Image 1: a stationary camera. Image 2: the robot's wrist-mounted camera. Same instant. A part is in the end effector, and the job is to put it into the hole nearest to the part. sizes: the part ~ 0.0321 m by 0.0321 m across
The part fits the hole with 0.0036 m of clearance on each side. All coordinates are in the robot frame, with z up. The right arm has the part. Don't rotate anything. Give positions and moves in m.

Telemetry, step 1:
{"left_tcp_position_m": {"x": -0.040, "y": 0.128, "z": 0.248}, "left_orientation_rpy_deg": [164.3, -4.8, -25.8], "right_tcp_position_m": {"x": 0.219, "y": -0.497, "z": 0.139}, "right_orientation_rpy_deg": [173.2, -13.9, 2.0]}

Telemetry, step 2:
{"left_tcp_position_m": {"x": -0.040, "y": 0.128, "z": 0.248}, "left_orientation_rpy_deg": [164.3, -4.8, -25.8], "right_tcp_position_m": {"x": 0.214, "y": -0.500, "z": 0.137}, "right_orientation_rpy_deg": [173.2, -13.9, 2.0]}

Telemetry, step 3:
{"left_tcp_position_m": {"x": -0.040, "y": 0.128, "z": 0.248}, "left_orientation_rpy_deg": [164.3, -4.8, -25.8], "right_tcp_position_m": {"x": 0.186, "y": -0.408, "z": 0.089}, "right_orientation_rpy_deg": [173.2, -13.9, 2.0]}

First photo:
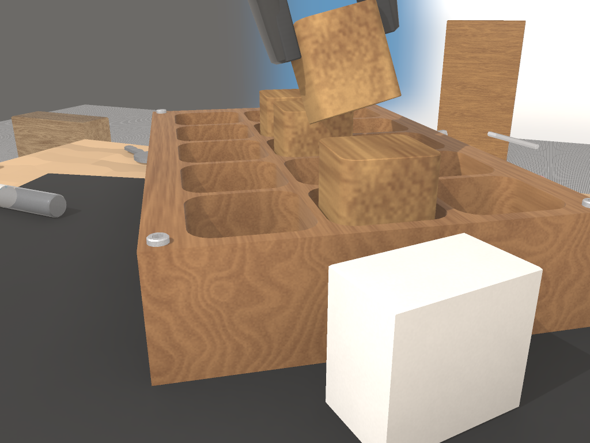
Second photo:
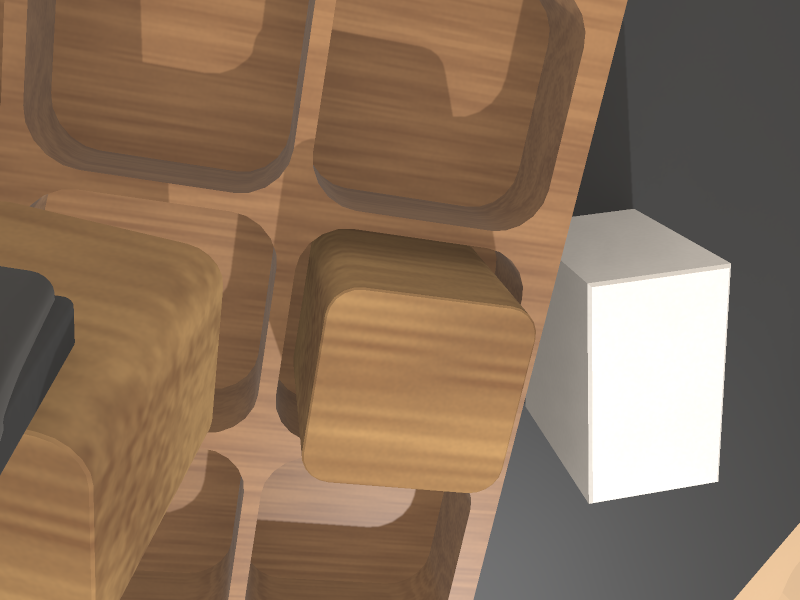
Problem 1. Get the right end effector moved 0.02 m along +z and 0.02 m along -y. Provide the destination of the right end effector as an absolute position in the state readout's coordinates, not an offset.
{"x": 0.186, "y": -0.428, "z": 0.109}
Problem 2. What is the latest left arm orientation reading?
[164.3, -4.8, -25.8]
